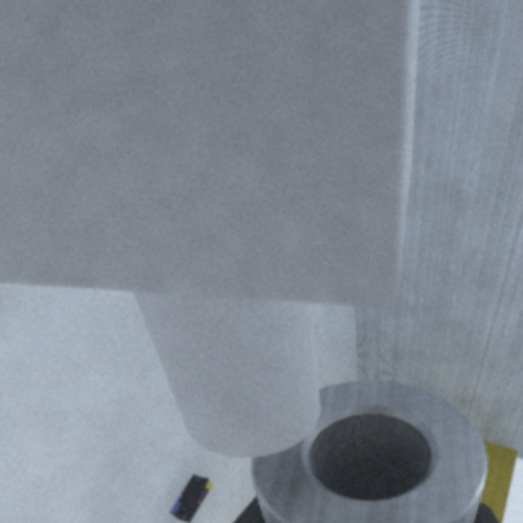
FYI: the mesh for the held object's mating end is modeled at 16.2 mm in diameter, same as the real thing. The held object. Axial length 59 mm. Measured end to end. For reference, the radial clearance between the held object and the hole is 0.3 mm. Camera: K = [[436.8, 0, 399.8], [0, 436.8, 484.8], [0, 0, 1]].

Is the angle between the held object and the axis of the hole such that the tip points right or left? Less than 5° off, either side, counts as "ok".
ok

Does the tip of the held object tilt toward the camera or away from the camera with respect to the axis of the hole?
toward

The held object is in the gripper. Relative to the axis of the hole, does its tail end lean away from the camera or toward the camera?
away

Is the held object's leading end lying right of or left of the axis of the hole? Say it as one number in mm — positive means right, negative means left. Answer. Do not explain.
-14

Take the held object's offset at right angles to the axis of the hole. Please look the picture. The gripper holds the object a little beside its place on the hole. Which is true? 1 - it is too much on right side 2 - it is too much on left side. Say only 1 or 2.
2
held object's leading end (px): [256, 416]
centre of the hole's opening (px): [370, 448]
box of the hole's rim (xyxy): [308, 409, 431, 495]
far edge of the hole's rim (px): [360, 409]
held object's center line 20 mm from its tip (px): [215, 243]
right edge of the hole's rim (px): [430, 440]
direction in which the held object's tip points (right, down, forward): [-0.05, 0.69, 0.72]
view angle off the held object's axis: 54°
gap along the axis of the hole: 5 mm
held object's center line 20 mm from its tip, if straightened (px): [209, 247]
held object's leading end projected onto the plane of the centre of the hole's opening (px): [264, 446]
